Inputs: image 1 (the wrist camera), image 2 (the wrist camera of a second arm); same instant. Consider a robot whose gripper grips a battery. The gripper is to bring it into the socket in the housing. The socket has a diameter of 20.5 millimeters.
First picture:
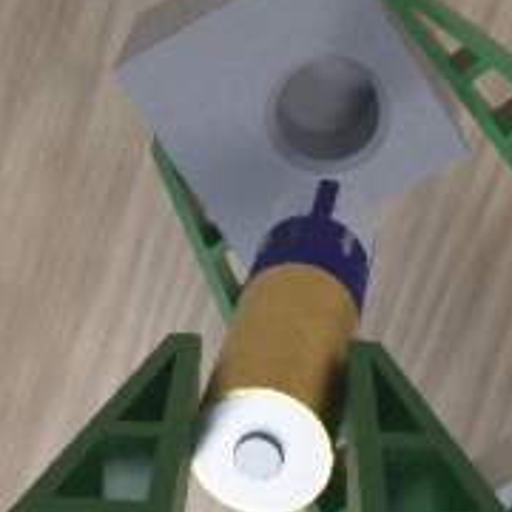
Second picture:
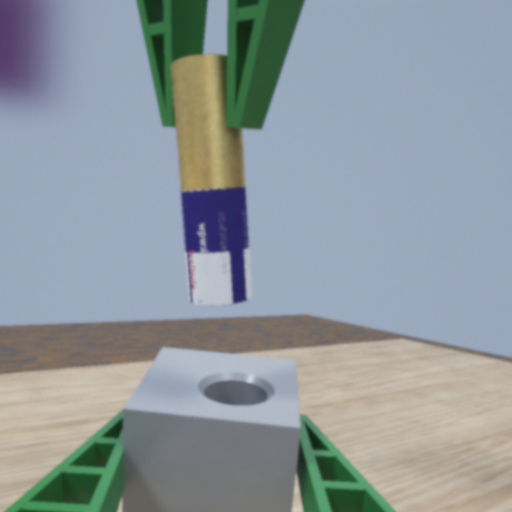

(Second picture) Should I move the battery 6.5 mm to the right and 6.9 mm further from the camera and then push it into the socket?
No. Swing the battery's rear end 7° to the right and 4° nearer to the camera, pivoting on its tip. Then make that move, and slide it straight in.
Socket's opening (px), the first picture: [327, 115]
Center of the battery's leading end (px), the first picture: [323, 227]
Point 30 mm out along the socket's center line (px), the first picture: [330, 174]
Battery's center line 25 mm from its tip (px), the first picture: [303, 297]
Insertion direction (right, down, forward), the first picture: [0.00, -0.25, 0.97]
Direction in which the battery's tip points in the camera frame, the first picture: [0.14, -0.27, 0.95]
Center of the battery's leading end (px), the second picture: [220, 299]
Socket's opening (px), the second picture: [236, 387]
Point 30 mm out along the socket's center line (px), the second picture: [242, 297]
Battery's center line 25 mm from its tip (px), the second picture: [214, 212]
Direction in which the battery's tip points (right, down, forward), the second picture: [0.06, 0.98, 0.18]
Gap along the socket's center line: 30.7 mm
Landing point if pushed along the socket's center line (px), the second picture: [214, 396]
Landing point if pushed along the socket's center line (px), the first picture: [321, 161]
